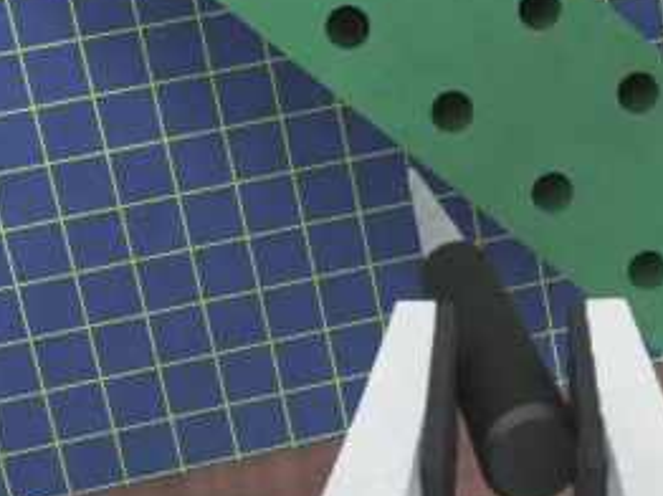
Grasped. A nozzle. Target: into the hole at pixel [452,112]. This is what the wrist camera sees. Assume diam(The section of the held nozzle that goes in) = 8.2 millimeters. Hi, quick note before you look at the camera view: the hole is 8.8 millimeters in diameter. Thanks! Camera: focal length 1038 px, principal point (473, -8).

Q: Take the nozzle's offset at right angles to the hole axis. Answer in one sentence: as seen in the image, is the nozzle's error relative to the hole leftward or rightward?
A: Its error is leftward.

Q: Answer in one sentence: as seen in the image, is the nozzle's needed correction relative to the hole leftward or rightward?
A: Its needed correction is rightward.

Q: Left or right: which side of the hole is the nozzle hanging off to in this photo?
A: left

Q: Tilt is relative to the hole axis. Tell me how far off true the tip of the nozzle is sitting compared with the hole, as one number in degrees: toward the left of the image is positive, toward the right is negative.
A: 4°

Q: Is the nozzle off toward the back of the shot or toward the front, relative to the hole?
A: Toward the back

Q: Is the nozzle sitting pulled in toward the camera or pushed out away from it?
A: Pushed out away from the camera, 8 mm.

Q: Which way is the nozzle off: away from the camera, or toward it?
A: away
